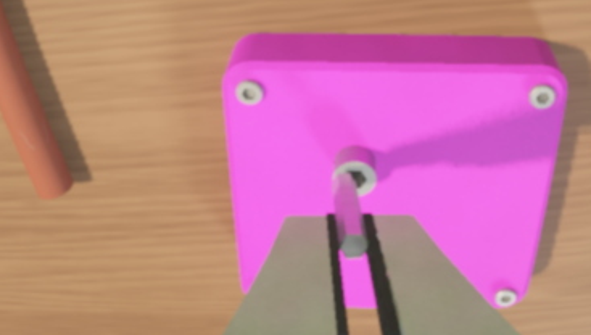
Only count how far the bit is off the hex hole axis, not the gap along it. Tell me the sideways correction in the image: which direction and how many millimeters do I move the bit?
Right, 2 mm
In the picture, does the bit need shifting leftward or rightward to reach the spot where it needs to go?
It needs shifting rightward.
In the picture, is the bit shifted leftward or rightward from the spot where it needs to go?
It's shifted leftward.
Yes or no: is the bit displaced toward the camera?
Yes
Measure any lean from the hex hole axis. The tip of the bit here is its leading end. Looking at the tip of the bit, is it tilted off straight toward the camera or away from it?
Away
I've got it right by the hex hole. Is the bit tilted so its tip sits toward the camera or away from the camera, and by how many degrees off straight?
Tip away from the camera, 19°
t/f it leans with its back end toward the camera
true
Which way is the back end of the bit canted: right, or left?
It's canted right.
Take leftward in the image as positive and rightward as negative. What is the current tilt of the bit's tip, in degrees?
4°
